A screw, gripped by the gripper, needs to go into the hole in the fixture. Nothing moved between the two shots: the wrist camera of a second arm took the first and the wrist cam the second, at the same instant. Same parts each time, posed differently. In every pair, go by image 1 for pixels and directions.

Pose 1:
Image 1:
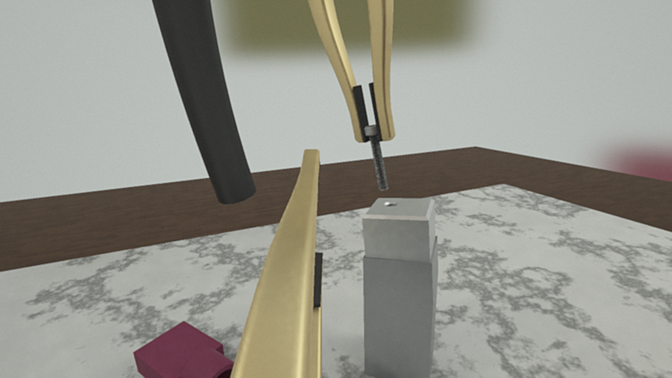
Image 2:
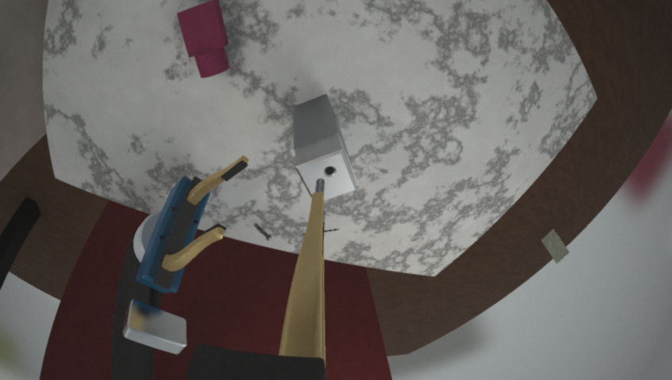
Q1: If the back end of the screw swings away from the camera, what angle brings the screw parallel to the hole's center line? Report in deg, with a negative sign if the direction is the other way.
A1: +4

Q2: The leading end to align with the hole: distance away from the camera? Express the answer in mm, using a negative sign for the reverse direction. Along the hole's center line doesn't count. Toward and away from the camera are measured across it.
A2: +6
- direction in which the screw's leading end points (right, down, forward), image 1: [0.22, 0.93, 0.30]
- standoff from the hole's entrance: 12 mm

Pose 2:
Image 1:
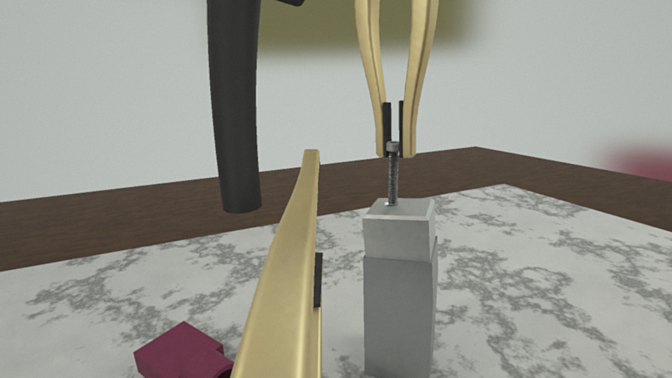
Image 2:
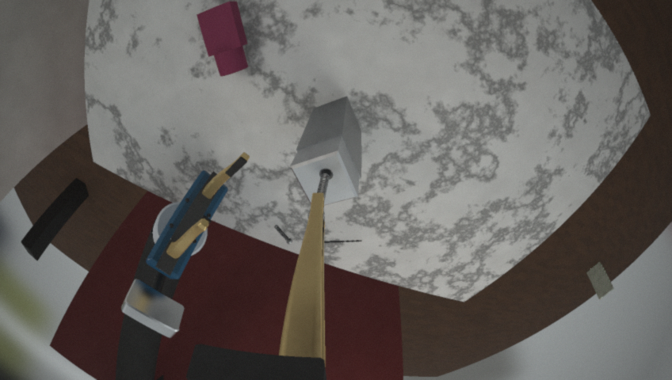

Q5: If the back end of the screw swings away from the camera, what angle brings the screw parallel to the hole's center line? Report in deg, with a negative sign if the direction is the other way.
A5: +4

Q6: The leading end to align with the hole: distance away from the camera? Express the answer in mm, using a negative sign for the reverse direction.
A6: +1
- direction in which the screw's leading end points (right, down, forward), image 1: [0.03, 0.94, 0.33]
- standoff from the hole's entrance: 1 mm
